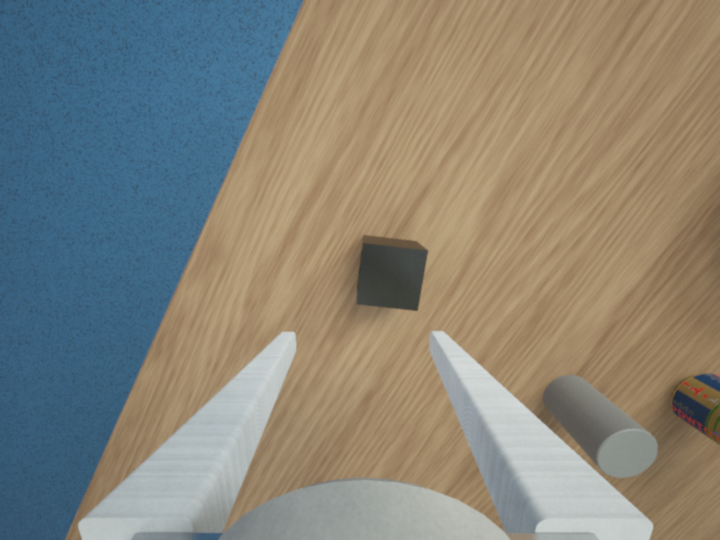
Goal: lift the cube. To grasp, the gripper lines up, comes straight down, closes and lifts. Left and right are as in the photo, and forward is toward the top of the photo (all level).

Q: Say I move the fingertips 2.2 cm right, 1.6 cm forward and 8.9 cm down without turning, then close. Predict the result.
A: It's held firmly, and lifts cleanly.

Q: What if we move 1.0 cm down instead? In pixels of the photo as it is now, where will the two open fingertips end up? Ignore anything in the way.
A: [298, 332] and [424, 332]

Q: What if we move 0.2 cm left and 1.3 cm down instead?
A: [297, 330] and [421, 330]

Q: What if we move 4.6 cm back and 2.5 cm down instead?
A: [307, 385] and [417, 385]

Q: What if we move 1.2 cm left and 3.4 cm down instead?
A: [288, 316] and [399, 316]
